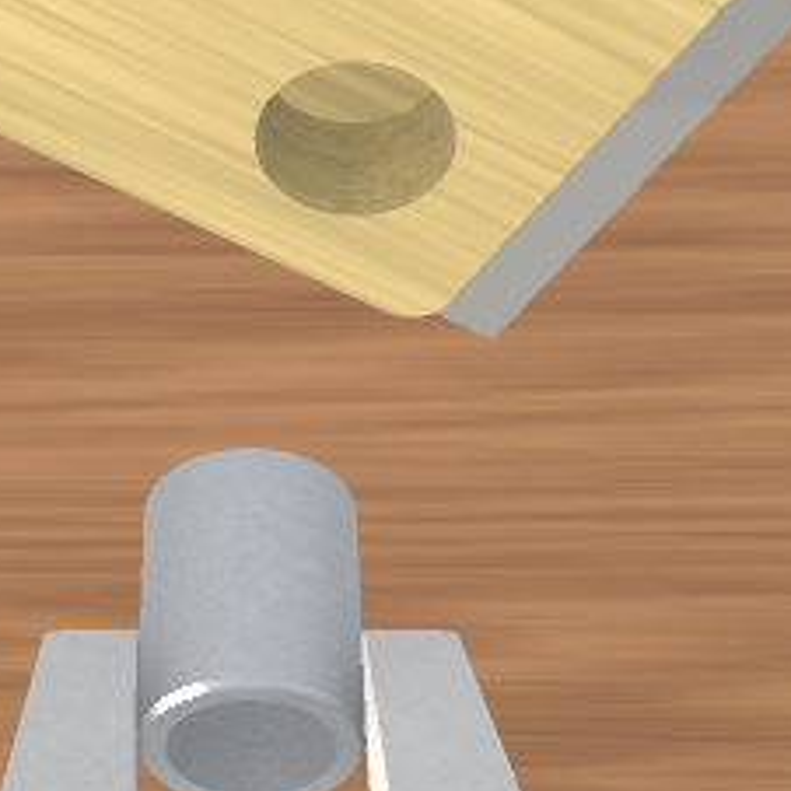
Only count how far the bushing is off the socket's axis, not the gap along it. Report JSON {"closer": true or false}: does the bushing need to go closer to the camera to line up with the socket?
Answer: {"closer": true}
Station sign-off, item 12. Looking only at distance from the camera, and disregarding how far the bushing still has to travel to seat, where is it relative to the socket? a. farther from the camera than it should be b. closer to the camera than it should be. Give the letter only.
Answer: a
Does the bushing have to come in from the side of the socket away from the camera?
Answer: Yes
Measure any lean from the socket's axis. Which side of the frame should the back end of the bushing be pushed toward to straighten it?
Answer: Left
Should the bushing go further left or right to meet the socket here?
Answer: right
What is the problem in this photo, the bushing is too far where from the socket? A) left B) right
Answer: A
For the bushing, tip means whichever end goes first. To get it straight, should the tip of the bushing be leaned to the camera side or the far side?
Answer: Lean it 3° to the far side.
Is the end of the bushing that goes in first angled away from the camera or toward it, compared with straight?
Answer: toward
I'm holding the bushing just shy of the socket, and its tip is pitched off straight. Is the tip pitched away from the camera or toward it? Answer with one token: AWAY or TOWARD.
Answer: TOWARD
